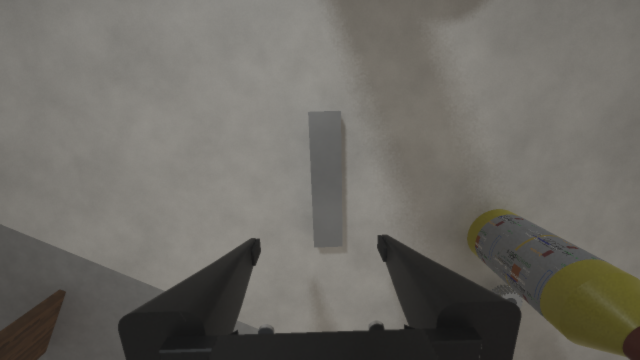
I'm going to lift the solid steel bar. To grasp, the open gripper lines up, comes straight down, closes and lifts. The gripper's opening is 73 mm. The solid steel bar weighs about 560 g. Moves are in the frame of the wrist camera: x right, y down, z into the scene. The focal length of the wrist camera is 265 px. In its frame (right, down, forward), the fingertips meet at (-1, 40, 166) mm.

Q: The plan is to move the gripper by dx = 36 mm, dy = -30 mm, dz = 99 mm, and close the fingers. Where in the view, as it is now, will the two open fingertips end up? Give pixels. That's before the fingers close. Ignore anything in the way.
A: (319, 190) and (392, 188)

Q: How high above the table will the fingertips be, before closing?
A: 3 mm

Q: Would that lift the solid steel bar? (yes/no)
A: no
